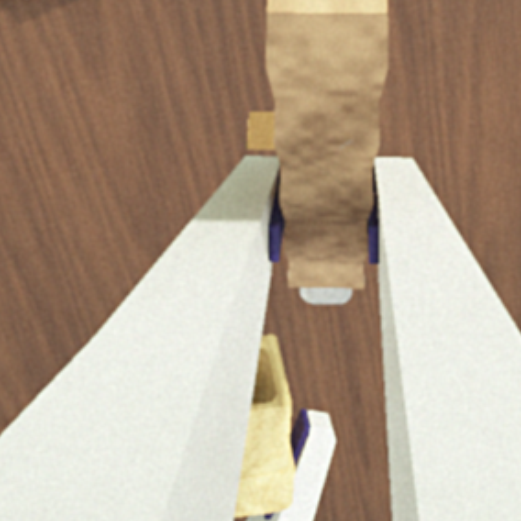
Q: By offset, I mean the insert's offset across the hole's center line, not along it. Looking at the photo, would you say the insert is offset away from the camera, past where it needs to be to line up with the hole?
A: No

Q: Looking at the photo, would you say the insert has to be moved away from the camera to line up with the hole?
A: Yes

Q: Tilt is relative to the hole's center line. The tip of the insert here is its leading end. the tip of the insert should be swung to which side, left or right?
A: left

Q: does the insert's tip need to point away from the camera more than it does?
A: no

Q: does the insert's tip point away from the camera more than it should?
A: yes

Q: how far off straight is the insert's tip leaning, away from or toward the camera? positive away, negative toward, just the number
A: +34°

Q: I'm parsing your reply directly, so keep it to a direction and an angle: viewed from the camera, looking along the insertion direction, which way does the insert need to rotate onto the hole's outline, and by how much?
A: counterclockwise 12°

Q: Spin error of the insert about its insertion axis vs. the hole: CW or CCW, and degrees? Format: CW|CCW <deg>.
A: CW 12

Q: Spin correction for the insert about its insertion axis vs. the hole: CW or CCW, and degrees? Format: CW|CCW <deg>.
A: CCW 12

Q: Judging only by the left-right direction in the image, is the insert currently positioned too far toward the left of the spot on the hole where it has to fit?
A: No
